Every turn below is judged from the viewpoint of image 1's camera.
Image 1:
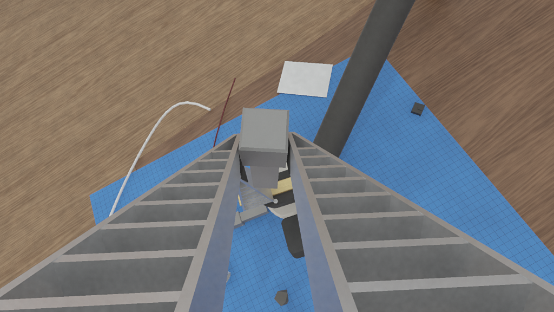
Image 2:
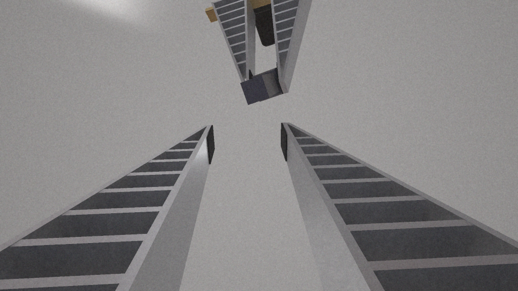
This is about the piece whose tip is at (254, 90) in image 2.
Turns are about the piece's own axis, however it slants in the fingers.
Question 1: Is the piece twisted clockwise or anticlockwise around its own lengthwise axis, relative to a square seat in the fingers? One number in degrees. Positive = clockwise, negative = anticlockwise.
+5
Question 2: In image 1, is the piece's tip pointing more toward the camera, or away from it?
away
